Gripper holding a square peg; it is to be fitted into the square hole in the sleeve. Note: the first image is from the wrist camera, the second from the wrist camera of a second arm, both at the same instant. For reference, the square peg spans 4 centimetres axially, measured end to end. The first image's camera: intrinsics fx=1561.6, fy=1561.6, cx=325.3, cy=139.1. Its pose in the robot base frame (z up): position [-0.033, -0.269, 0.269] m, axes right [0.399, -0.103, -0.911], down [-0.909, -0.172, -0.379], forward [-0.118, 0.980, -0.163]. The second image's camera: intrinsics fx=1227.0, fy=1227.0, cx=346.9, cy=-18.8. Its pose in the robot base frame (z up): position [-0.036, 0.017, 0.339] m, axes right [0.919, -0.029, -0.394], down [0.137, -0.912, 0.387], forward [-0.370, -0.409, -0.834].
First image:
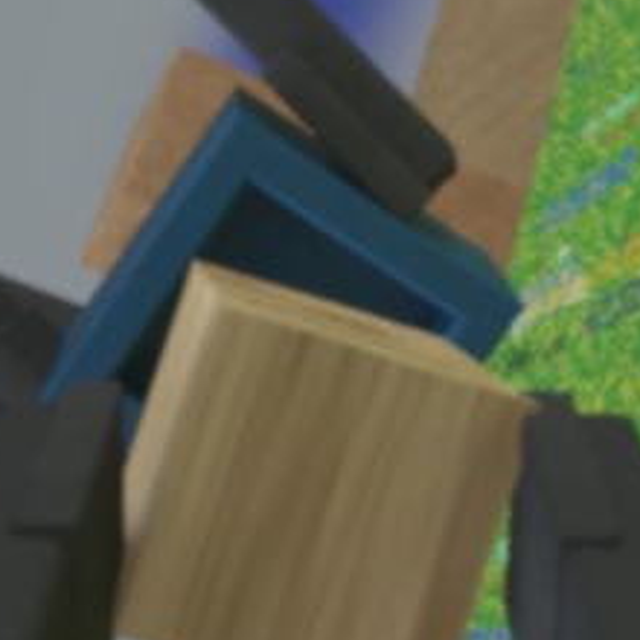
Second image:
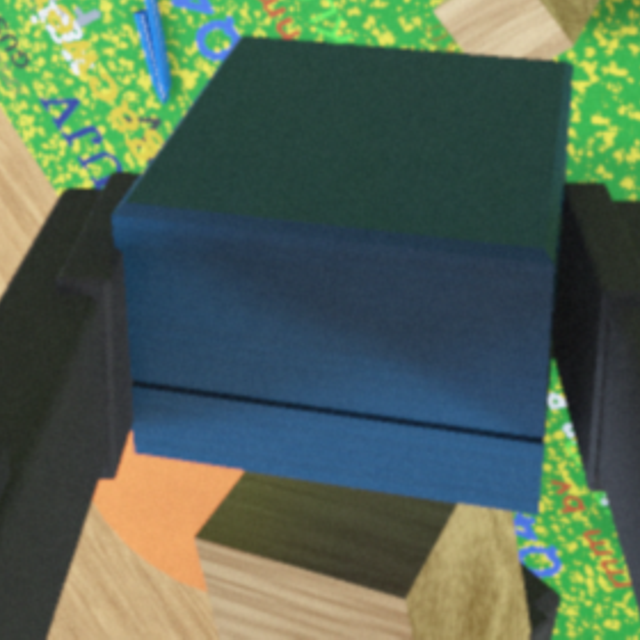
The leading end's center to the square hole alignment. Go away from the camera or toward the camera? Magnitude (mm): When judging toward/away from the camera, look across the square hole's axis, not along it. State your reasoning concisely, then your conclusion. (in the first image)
The first image: leading end at [278, 424], square hole at [284, 354]
The second image: leading end at [351, 480], square hole at [369, 354]
Let g be the gap along the axis, d the offset away from the first image's camera, and s the offset to the right in the first image
s ≈ -1.6 mm
In the first image it looks 7.5 mm out along the axis: 0.29 g + 0.96 d + 0.01 s = 7.5
In the second image it looks 15.3 mm out along the axis: 0.78 g - 0.49 d - 0.39 s = 15.3
Solving: g = 19.9 mm, d = 1.8 mm
Final answer: toward, 1.8 mm
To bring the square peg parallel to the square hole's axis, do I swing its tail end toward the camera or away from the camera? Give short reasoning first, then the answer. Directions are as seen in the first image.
Leading end at [278, 424]
30 mm back along its center line: [315, 489]
If it were straight, that would be at [287, 533]
The difference has a component of 38.9 px toward the camera
At about 10.36 px/mm, that's 38.9 / 10.36 = 3.8 mm
Its tail end leans asin(3.8 / 30) = 7° that way, so its leading end points away from the camera
Final answer: away
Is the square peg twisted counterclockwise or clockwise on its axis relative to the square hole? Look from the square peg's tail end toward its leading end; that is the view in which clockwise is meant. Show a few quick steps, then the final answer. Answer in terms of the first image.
Across its leading end, its midline runs from [237, 549] to [319, 299]
Matched to the square hole, that would run from [204, 535] to [350, 314]
So it's rolled about 16° counterclockwise
Final answer: counterclockwise
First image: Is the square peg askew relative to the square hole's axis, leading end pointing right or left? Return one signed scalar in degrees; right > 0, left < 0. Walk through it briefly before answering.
Leading end at [278, 424]
30 mm back along its center line: [315, 489]
If it were straight, that would be at [287, 533]
The difference has a component of 31.6 px right
At about 10.92 px/mm, that's 31.6 / 10.92 = 2.9 mm
Its tail end leans asin(2.9 / 30) = 6° that way, so its leading end points left
Final answer: -6
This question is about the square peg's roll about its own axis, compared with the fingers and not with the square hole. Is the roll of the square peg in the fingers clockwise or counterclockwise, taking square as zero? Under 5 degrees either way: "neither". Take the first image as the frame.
clockwise
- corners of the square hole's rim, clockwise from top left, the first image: [251, 183], [457, 321], [316, 519], [110, 388]
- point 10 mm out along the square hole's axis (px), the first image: [287, 379]
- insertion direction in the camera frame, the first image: [-0.06, -0.15, 0.99]
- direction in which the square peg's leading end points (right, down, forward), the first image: [-0.14, -0.02, 0.99]
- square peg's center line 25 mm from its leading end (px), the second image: [381, 630]
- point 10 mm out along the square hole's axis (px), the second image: [369, 420]
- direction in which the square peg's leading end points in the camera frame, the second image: [-0.16, -0.93, -0.33]
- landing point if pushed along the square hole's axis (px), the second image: [349, 352]
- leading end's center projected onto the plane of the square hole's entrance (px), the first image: [273, 370]
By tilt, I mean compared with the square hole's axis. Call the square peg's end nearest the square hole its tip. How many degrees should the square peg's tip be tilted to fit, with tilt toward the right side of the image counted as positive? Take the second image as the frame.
9°
